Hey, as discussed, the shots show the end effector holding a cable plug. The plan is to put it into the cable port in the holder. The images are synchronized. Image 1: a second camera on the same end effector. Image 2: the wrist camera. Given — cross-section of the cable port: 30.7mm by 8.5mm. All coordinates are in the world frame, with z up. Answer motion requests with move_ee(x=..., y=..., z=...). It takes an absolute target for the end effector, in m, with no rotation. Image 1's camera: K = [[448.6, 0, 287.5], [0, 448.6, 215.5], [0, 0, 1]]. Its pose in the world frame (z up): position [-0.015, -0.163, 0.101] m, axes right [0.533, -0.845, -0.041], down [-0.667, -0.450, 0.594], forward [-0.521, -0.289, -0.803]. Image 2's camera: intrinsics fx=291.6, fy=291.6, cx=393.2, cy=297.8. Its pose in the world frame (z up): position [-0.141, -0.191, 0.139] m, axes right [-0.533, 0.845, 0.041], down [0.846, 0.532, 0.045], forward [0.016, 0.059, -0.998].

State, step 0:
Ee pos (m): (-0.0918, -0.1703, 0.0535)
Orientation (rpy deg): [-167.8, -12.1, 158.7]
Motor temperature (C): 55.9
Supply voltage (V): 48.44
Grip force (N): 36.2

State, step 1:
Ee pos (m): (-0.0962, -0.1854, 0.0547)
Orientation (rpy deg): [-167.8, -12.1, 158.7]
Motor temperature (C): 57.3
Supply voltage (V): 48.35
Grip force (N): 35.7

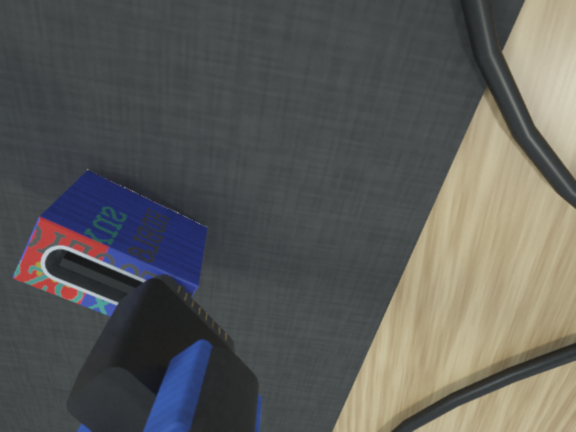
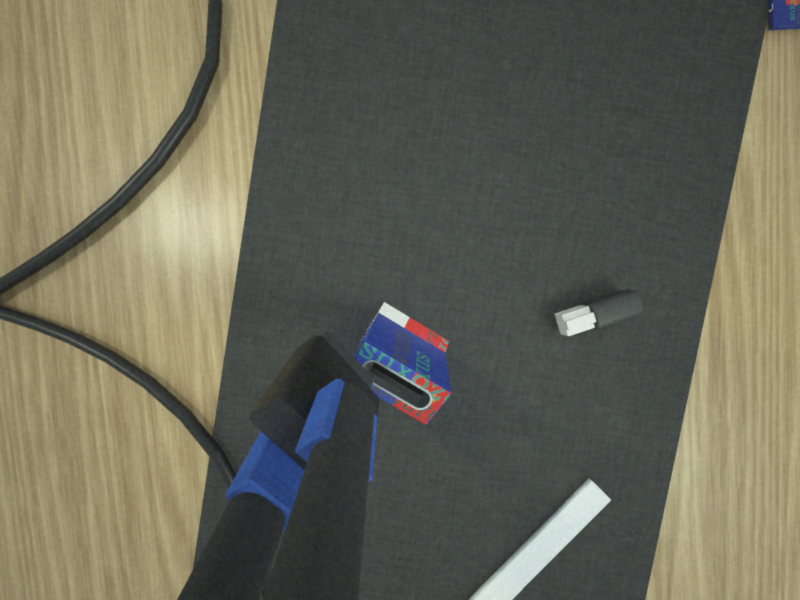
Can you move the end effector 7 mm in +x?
move_ee(x=-0.0892, y=-0.1854, z=0.0547)
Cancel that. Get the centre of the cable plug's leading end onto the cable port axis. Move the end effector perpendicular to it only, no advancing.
move_ee(x=-0.0975, y=-0.1625, z=0.0550)
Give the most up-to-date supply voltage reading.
48.35 V
